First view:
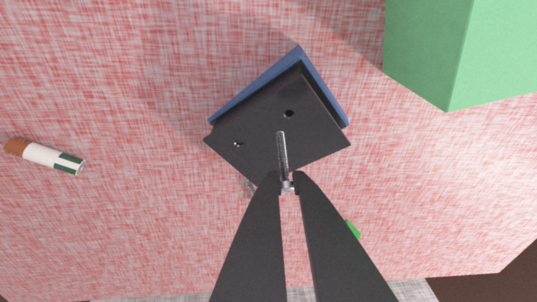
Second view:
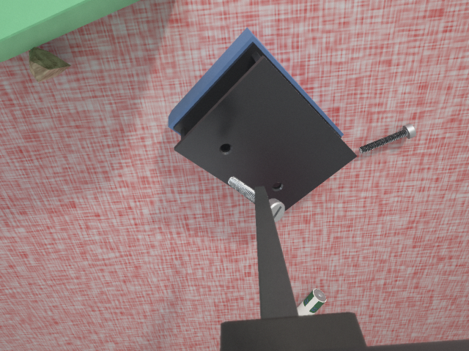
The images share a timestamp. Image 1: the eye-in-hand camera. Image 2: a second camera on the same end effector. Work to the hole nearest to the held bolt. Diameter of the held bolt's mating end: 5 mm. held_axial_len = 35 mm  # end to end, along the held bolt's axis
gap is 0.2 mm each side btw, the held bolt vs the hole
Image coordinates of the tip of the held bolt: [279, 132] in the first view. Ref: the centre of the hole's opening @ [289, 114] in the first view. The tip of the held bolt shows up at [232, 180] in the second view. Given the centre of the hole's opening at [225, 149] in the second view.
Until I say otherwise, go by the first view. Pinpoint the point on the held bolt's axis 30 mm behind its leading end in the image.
[285, 182]

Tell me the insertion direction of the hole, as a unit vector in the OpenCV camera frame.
[0.09, -0.68, 0.73]

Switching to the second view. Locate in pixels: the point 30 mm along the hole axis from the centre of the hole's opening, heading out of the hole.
[235, 185]

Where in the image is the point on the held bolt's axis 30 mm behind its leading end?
[269, 207]

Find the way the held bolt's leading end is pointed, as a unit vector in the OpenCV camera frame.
[-0.53, -0.36, 0.77]

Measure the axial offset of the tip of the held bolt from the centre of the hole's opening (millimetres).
20.6 mm

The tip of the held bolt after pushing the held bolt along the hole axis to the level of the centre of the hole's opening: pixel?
[226, 156]

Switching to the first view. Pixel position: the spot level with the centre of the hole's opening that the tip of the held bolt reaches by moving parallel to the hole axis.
[281, 113]

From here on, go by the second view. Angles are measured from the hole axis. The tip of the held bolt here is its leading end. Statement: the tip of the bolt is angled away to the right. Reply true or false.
false

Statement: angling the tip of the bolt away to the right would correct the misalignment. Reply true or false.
true

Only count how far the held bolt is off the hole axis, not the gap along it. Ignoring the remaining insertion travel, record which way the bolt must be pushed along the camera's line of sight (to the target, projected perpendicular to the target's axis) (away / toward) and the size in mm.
Toward, 4.9 mm

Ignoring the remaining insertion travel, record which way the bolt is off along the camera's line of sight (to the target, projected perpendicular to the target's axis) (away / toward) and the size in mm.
Away, 4.9 mm

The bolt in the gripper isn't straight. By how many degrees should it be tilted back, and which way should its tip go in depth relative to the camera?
8°, tip toward the camera

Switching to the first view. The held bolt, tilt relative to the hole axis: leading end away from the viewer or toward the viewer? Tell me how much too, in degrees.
toward, 24 deg

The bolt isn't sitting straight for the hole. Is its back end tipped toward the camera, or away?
Away
